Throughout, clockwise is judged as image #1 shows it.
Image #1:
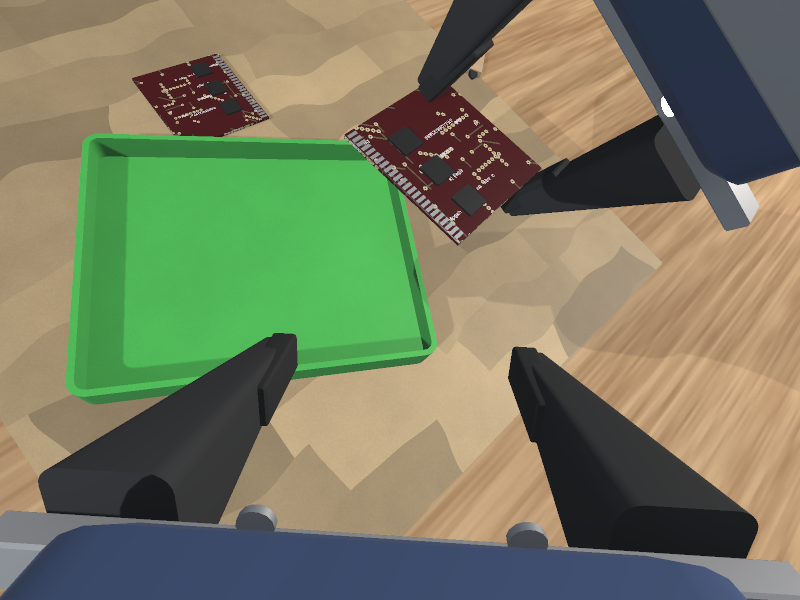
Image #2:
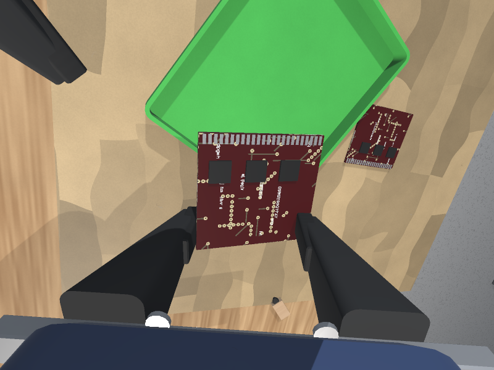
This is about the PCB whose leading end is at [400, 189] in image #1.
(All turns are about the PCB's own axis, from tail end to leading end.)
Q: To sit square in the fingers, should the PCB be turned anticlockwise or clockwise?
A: Clockwise
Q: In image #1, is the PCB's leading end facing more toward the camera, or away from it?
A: Toward
